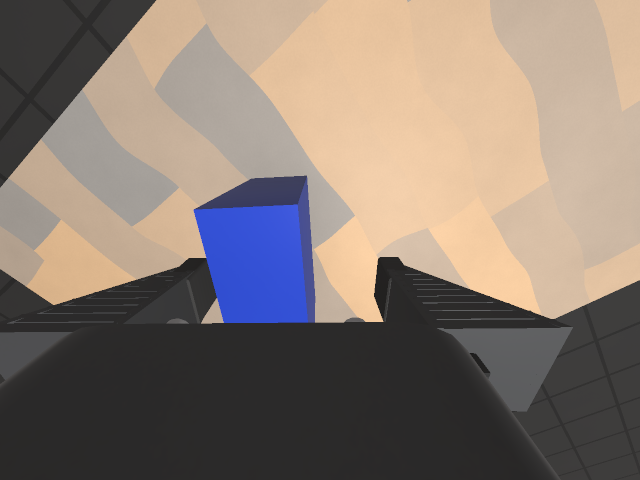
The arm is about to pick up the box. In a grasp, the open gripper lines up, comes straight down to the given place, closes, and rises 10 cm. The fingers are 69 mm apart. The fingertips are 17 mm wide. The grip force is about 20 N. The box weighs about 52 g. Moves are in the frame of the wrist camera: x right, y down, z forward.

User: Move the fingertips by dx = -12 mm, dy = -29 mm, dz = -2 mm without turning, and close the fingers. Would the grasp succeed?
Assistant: Yes
